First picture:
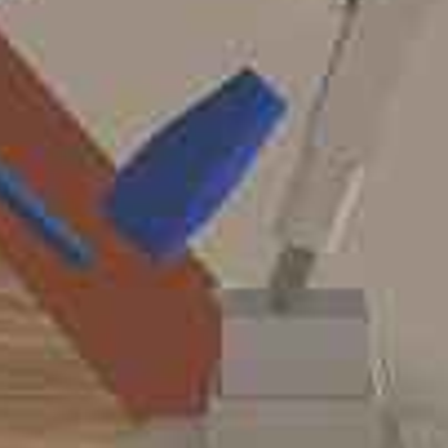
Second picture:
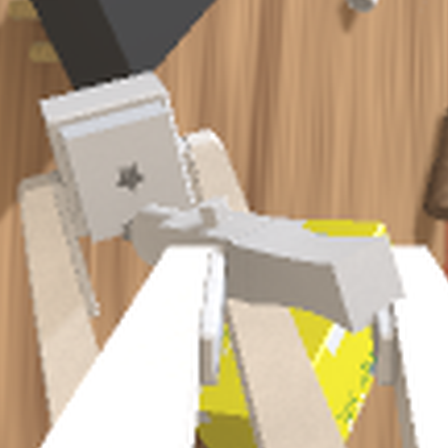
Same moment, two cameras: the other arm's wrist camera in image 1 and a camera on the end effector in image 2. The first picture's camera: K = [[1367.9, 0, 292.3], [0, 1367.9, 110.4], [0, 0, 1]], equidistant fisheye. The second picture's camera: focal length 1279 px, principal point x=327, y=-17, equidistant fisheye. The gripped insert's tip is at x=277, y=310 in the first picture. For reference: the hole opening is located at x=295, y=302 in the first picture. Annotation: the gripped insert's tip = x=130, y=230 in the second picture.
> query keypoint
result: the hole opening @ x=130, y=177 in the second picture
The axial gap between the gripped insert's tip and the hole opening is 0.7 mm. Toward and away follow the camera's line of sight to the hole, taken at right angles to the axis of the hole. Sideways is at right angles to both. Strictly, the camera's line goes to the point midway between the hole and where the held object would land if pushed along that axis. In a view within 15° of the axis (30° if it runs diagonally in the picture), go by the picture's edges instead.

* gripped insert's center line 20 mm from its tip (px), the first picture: x=343, y=126
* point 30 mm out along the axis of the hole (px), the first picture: x=295, y=22
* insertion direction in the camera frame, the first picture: [0.00, 1.00, 0.07]
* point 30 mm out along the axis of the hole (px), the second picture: x=166, y=239
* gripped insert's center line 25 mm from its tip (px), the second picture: x=220, y=251
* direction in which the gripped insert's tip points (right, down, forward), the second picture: [-0.57, 0.06, 0.82]
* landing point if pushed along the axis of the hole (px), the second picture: x=129, y=228
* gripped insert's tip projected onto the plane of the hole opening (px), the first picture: x=277, y=316

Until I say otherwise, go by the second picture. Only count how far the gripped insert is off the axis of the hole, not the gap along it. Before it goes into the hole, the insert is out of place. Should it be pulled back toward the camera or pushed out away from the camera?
Pulled back

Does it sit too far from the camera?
Yes.

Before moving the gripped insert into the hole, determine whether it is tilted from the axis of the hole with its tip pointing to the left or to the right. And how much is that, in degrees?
20° left

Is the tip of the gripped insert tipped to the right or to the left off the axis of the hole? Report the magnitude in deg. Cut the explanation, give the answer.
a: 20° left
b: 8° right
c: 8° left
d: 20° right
a

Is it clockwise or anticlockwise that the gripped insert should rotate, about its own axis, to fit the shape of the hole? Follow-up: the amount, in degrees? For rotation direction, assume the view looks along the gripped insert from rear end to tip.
Unclear from this view: probably between 16° clockwise and 22° anticlockwise. A closer look or another angle would help.

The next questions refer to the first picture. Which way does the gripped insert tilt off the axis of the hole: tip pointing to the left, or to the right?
left

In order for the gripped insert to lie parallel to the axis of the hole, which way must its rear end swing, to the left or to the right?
left
